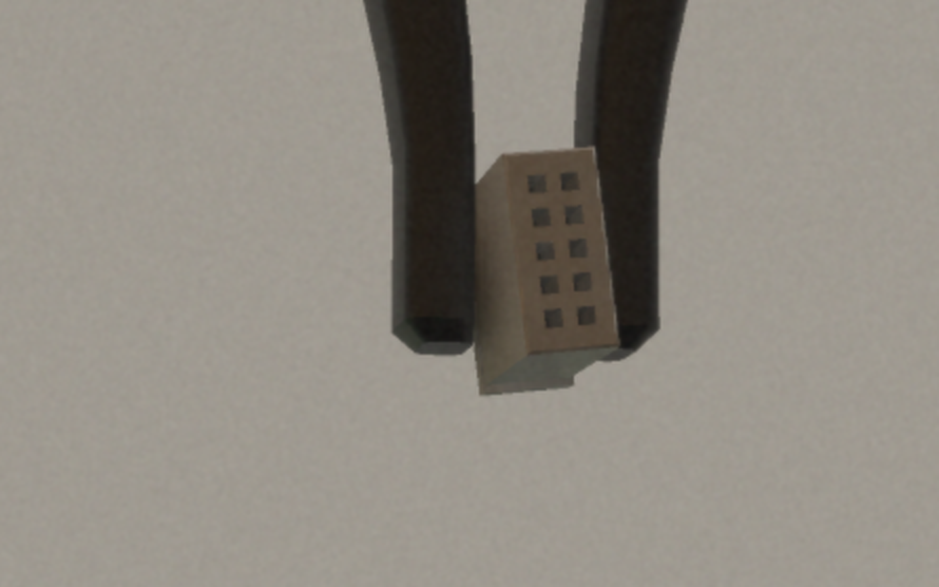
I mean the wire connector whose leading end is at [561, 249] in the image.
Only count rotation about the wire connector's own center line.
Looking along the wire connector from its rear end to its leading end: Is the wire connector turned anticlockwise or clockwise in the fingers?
Clockwise

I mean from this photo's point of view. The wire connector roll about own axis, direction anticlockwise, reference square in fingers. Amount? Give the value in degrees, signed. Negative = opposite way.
7

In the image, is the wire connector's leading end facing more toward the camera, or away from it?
Toward

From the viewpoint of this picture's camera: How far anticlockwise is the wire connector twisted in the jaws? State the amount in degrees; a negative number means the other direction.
7

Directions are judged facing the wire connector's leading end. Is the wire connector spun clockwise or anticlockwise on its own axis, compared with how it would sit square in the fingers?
Anticlockwise
